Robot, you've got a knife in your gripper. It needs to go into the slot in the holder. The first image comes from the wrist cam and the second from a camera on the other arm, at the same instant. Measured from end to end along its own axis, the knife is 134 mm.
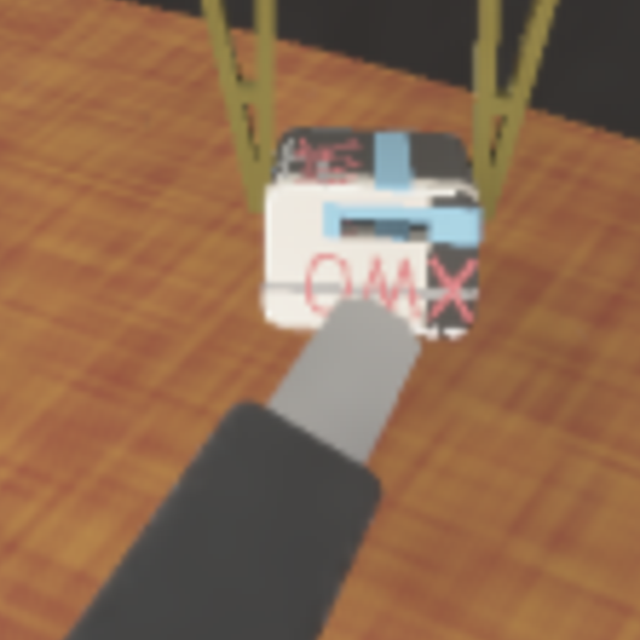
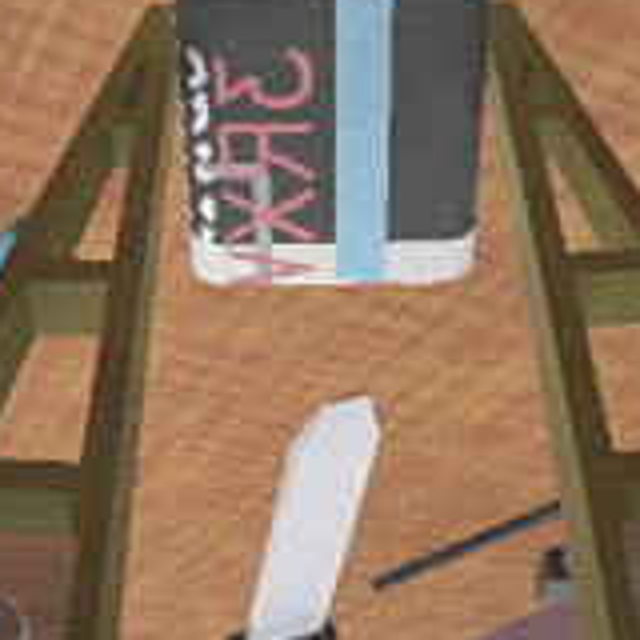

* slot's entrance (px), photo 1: x=385, y=229
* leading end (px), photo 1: x=385, y=311
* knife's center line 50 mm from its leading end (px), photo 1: x=310, y=444
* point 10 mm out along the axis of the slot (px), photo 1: x=386, y=248
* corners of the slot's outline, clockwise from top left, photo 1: x=340, y=217, x=431, y=221, x=430, y=242, x=340, y=237
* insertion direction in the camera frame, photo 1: [0.15, -0.46, 0.87]
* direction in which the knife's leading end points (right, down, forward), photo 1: [0.32, -0.43, 0.84]
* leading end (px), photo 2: x=346, y=397
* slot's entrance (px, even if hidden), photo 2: x=349, y=253
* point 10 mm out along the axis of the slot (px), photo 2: x=348, y=318
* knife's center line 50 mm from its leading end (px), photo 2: x=287, y=619
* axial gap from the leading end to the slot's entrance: 27.2 mm
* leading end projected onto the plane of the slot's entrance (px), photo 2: x=347, y=234
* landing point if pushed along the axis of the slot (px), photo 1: x=384, y=253
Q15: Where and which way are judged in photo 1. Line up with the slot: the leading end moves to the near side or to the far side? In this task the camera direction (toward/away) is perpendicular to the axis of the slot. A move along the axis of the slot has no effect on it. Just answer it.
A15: near side
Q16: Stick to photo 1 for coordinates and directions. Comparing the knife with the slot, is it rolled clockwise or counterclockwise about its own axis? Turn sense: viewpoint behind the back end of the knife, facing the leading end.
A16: clockwise
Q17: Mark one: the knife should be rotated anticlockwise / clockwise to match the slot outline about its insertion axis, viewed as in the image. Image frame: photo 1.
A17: anticlockwise
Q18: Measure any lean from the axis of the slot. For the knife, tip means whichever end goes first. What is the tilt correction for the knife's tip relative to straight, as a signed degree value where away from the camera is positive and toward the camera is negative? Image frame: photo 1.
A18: -2°
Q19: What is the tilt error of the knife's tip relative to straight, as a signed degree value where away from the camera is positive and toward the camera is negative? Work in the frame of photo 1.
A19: +2°
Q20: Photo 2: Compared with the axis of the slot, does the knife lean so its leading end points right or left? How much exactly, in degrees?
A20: right, 10 degrees
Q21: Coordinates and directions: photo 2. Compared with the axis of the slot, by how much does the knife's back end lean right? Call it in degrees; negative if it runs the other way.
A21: -10
